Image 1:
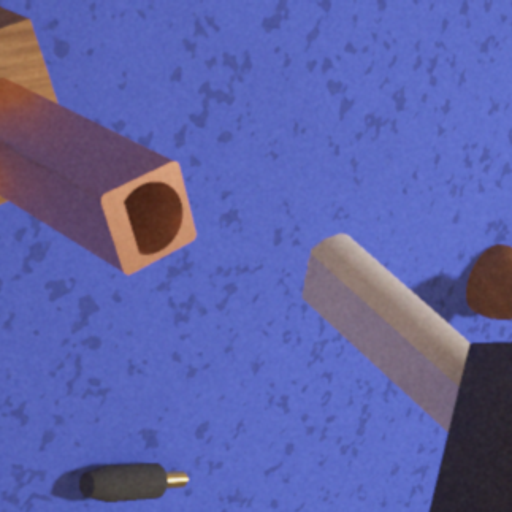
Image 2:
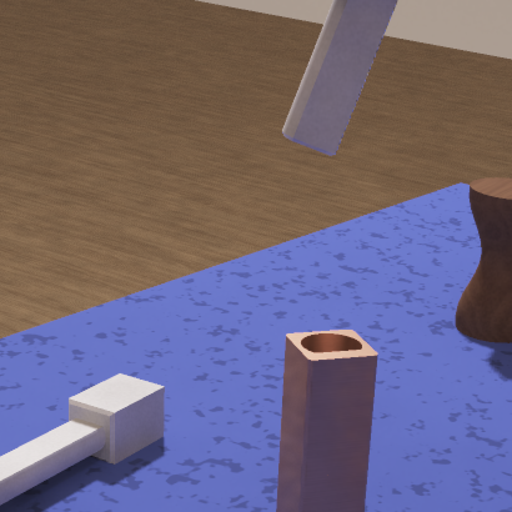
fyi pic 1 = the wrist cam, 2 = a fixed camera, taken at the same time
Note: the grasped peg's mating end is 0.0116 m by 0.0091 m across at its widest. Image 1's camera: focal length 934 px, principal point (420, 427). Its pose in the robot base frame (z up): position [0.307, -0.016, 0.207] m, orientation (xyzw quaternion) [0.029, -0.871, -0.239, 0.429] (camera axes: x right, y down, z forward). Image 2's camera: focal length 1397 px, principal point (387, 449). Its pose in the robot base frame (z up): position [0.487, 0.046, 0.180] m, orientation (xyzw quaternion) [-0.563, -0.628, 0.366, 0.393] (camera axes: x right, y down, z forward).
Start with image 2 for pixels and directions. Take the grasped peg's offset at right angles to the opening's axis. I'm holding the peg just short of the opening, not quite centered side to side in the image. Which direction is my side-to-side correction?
Rightward.
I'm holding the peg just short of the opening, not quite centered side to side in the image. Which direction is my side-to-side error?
Leftward.
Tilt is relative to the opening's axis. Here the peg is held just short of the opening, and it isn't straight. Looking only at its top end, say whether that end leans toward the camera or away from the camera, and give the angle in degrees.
Away from the camera, 8°
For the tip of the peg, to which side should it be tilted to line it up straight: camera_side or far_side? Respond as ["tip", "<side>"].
["tip", "far_side"]
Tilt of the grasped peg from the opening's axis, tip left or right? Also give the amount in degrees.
left, 18 deg
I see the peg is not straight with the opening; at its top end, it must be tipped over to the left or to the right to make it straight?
It must be tipped to the left.
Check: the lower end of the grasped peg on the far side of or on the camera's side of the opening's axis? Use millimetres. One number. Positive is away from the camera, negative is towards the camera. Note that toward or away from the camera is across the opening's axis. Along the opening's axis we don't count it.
-1.0
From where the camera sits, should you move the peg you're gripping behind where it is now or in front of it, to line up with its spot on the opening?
Behind
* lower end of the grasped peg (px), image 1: (319, 263)
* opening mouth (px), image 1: (151, 218)
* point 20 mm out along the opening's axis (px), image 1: (223, 258)
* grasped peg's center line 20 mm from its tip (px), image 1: (416, 351)
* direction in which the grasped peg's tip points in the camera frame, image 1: [-0.71, -0.66, 0.25]
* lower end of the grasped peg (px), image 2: (307, 145)
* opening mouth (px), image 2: (331, 344)
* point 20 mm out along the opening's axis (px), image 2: (337, 254)
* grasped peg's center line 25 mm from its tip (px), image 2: (355, 25)
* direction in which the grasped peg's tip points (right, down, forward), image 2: [-0.39, 0.88, 0.26]
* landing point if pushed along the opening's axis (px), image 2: (296, 343)
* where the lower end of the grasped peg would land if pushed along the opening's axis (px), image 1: (149, 175)
